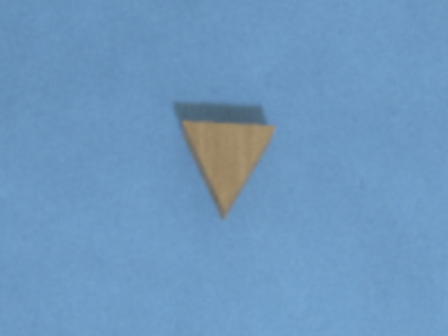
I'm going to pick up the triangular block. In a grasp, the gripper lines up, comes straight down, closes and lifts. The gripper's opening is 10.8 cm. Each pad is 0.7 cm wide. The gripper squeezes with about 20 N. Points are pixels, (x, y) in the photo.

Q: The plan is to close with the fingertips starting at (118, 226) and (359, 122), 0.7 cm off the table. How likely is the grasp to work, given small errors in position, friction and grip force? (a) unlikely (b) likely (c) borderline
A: c
